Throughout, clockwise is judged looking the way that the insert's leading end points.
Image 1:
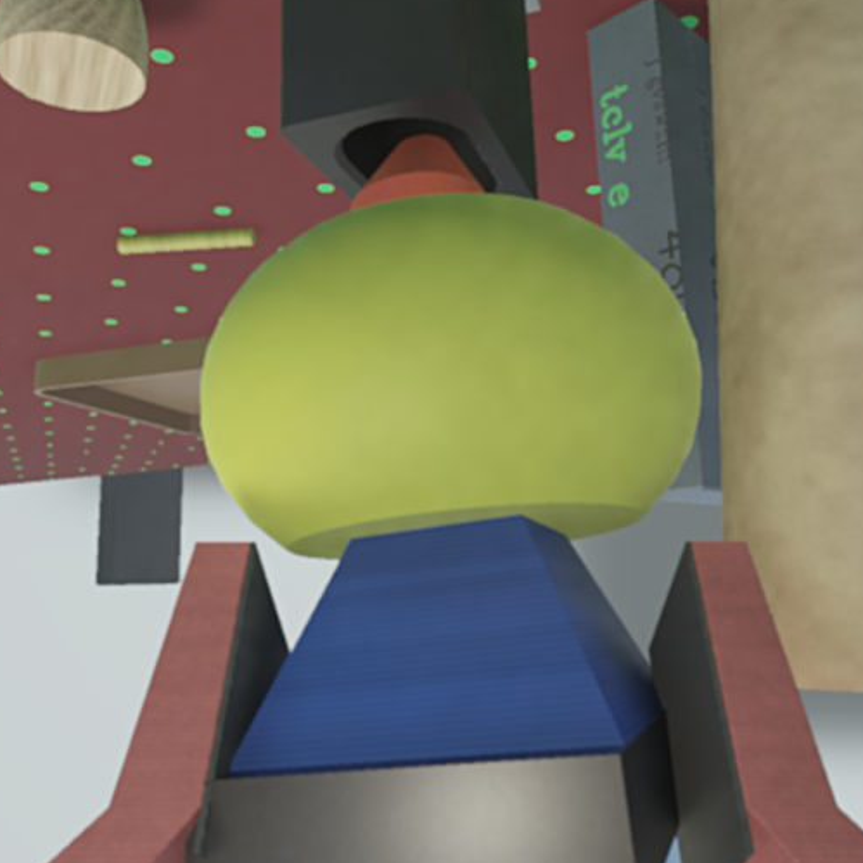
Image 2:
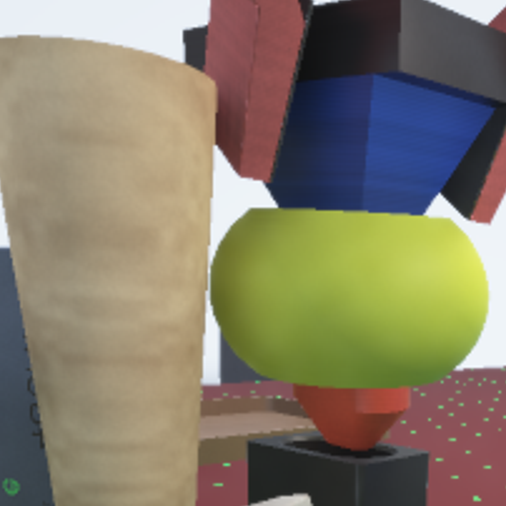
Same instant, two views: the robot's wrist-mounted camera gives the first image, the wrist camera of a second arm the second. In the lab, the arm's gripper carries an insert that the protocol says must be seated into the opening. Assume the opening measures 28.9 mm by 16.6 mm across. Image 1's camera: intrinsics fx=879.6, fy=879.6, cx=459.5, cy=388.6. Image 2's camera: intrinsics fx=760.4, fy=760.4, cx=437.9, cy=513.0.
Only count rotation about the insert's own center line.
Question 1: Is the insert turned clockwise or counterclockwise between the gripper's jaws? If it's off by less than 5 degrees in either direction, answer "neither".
Counterclockwise
